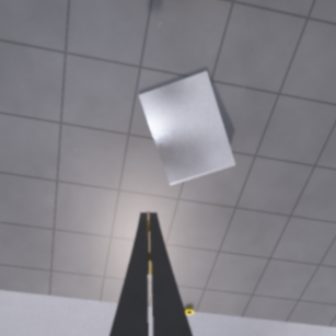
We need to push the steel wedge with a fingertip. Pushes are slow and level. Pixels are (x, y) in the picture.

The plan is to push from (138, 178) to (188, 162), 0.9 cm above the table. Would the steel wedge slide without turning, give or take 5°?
No

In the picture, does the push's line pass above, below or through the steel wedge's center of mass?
Below it

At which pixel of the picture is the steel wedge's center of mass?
(190, 138)
